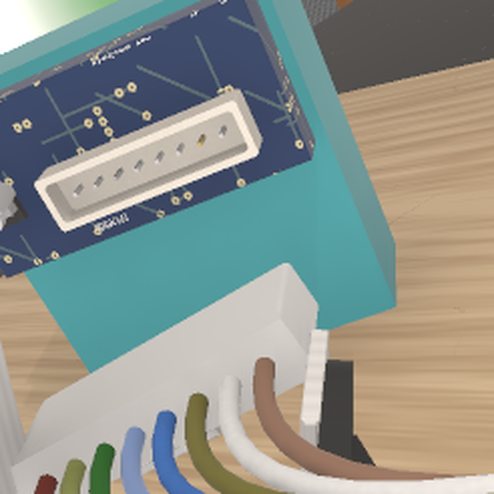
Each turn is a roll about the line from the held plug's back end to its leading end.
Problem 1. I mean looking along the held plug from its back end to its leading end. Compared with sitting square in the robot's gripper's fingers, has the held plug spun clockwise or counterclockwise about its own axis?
Counterclockwise
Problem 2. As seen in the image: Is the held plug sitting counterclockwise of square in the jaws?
Yes
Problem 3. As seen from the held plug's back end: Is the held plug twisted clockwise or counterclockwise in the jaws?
Counterclockwise
